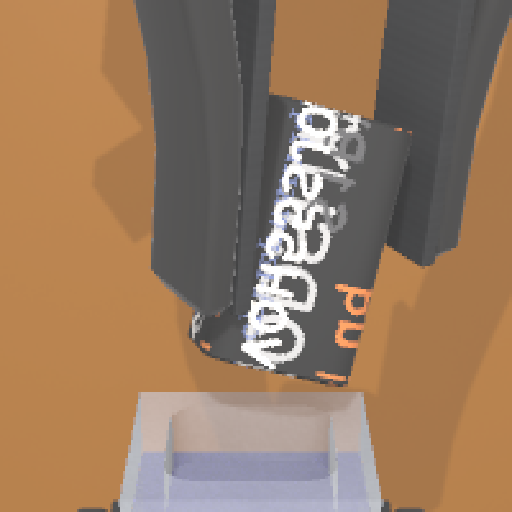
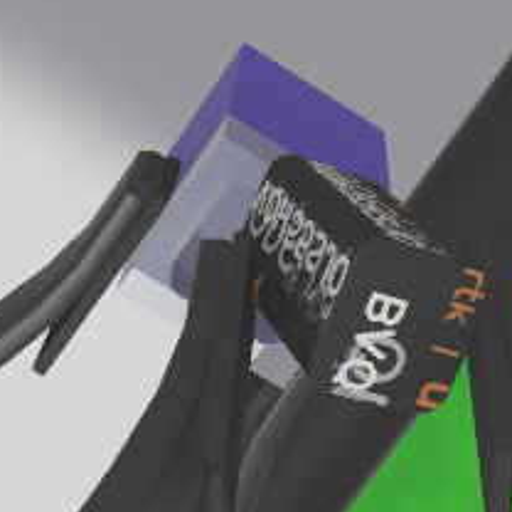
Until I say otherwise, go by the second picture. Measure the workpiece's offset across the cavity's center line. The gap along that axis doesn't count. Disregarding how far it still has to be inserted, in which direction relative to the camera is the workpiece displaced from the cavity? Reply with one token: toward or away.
toward

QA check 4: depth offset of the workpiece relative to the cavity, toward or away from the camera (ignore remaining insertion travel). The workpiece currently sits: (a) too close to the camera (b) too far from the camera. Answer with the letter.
a

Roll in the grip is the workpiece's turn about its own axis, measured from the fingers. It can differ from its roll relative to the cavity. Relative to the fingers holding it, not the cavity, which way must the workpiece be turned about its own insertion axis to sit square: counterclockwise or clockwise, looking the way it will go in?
Counterclockwise

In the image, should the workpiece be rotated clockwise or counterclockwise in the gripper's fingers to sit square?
counterclockwise

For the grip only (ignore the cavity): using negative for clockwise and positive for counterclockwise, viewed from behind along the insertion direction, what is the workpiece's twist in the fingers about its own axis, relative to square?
-25.0°

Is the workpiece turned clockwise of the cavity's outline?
No.

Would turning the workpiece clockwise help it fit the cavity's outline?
Yes.

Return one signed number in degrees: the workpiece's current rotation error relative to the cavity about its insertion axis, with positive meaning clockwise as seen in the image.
-8.8

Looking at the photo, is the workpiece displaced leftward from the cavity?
No

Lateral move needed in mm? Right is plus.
-7.3 mm

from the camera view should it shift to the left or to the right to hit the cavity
to the left

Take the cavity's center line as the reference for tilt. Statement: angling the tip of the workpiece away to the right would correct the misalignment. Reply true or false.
true

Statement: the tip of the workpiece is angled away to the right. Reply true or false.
false

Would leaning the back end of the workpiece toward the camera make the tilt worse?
Yes

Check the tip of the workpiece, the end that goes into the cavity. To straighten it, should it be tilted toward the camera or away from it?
Toward the camera
